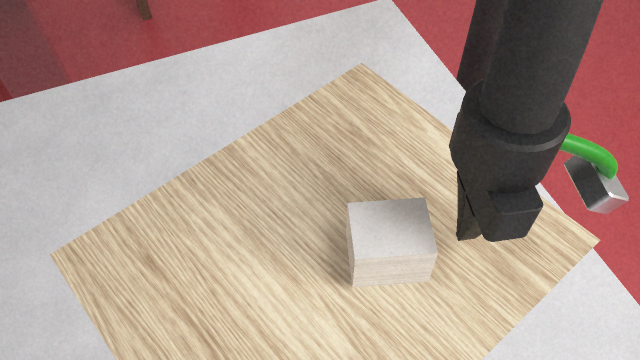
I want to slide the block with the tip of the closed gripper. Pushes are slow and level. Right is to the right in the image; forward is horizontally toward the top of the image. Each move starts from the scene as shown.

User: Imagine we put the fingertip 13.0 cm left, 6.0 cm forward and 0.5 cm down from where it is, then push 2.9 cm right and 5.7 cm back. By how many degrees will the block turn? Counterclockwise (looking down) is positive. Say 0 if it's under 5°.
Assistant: 23

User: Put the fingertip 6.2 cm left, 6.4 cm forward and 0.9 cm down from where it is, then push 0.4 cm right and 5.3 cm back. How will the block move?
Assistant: It slides, and turns clockwise by about 15° (seen from above).

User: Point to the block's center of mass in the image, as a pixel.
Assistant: (388, 242)

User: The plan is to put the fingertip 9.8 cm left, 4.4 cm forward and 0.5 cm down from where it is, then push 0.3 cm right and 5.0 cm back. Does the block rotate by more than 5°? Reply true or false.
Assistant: true

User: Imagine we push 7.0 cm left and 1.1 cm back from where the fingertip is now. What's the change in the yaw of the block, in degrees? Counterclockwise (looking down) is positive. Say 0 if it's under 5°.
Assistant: 0

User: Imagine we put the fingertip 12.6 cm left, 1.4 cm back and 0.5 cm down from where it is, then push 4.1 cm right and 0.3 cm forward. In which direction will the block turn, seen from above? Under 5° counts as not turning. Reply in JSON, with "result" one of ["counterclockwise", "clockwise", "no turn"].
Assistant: {"result": "no turn"}
